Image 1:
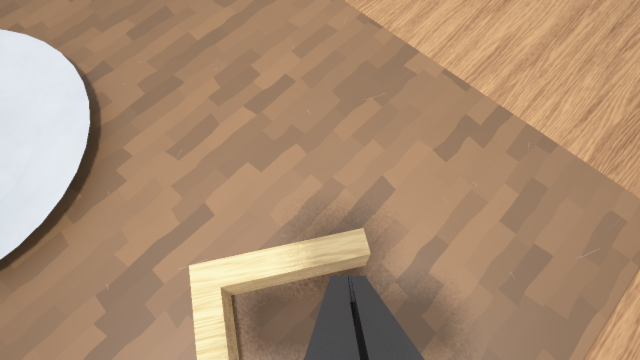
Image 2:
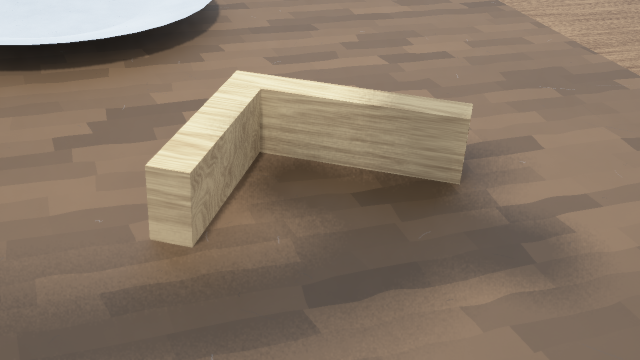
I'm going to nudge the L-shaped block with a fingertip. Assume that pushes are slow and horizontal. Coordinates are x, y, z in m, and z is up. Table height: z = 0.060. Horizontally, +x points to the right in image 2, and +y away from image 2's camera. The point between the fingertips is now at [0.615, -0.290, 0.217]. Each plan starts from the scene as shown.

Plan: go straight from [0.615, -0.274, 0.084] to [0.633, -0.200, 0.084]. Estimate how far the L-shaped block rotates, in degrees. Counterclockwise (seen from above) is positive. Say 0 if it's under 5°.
38

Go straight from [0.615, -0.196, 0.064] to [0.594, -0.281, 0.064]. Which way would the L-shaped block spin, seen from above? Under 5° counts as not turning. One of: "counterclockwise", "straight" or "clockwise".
clockwise

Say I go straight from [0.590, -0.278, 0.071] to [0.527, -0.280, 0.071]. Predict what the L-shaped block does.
It slides, and turns clockwise by about 20° (seen from above).

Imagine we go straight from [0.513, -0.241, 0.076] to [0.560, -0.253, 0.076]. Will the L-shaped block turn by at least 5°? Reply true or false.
false
